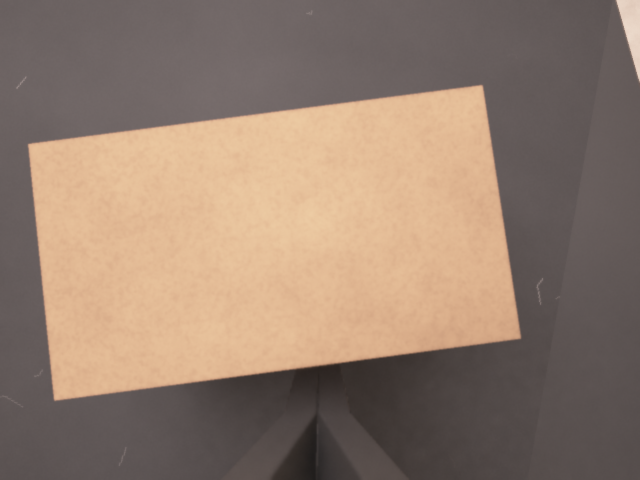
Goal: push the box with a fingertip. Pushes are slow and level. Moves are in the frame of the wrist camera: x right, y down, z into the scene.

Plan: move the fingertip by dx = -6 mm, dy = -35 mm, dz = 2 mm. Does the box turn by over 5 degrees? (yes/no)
no
